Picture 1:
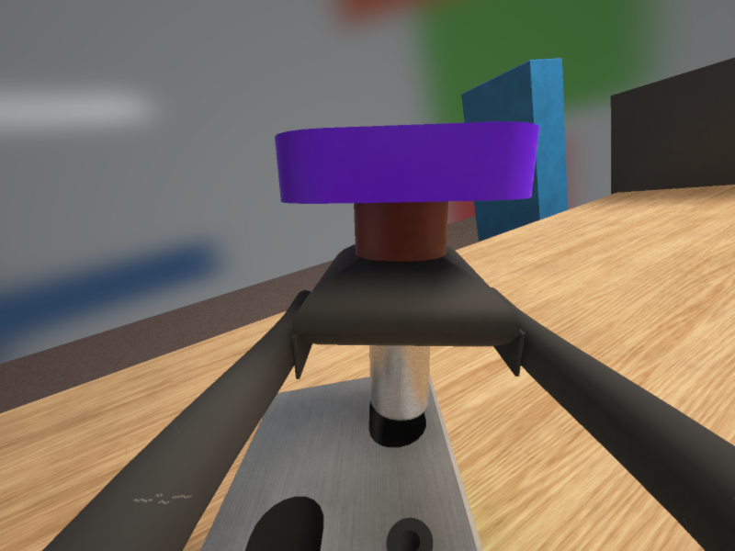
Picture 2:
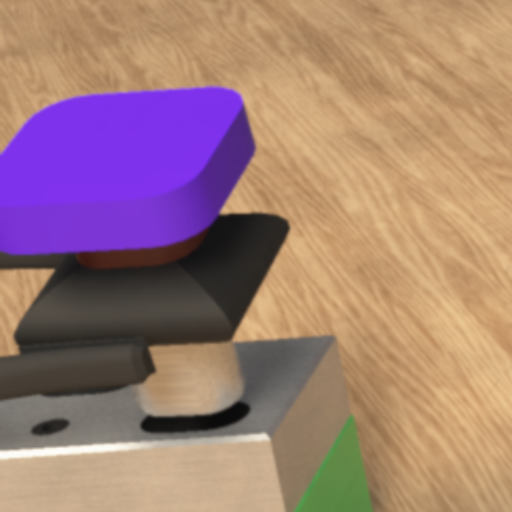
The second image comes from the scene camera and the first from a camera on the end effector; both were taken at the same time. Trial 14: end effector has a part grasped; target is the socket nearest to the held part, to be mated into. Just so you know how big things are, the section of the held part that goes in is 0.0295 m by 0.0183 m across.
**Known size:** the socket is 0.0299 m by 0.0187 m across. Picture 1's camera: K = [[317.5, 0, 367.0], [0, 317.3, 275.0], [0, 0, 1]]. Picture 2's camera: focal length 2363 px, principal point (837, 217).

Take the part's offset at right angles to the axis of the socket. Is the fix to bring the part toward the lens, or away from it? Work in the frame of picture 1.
Toward the lens, 1.3 mm.
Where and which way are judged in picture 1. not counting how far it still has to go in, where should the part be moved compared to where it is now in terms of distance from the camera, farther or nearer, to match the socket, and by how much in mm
nearer, 1.3 mm
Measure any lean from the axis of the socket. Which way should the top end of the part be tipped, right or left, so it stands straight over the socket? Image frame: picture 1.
It should be tipped left.
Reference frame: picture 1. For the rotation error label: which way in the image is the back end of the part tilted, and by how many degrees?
Right, 11°
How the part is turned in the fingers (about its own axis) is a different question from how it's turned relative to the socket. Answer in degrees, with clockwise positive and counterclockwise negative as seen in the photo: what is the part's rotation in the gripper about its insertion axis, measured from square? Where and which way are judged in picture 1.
+3°
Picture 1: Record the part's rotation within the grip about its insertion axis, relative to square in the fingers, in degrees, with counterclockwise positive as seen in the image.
-3°
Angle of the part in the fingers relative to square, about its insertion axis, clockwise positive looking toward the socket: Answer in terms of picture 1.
+3°
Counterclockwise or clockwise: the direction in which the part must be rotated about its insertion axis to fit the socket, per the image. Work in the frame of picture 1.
counterclockwise
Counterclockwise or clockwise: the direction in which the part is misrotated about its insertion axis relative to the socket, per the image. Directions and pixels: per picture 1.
clockwise
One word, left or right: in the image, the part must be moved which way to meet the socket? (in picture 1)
left
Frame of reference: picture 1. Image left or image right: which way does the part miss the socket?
Image right
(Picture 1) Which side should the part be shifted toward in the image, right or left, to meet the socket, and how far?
Left, 2.4 mm
